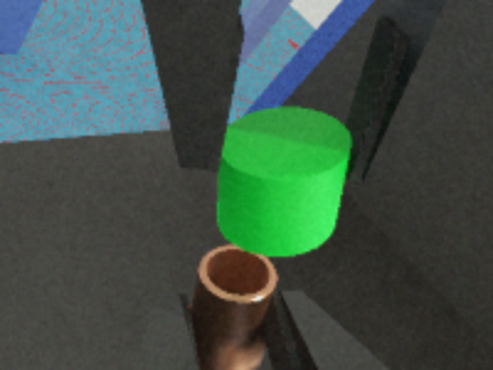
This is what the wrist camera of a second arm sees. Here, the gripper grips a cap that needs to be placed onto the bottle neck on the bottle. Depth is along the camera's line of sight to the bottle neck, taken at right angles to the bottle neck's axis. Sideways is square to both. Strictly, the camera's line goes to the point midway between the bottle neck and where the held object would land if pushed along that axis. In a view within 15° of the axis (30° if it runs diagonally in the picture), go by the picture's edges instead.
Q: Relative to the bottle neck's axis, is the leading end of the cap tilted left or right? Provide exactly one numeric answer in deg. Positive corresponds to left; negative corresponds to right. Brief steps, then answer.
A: Leading end at [274, 219]
10 mm back along its center line: [279, 176]
If it were straight, that would be at [287, 177]
The difference has a component of 8.1 px left
At about 5.9 px/mm, that's 8.1 / 5.9 = 1.4 mm
Its rear end leans asin(1.4 / 10) = 8° that way, so its leading end points right
Answer: -8
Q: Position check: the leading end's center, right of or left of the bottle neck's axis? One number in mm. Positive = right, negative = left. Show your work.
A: Leading end at [274, 219], bottle neck at [237, 271]
Gap along the axis ≈ 19.1 mm
Pushed straight on, it lands at [253, 284]
Its miss has a component of 18.9 px right
Scale that way ≈ 4.83 px/mm
Offset = 18.9 / 4.83 = 3.9 mm
Answer: +3.9
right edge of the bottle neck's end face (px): [276, 281]
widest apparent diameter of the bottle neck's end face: 79 px
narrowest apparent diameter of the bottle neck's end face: 55 px
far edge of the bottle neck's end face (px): [245, 246]
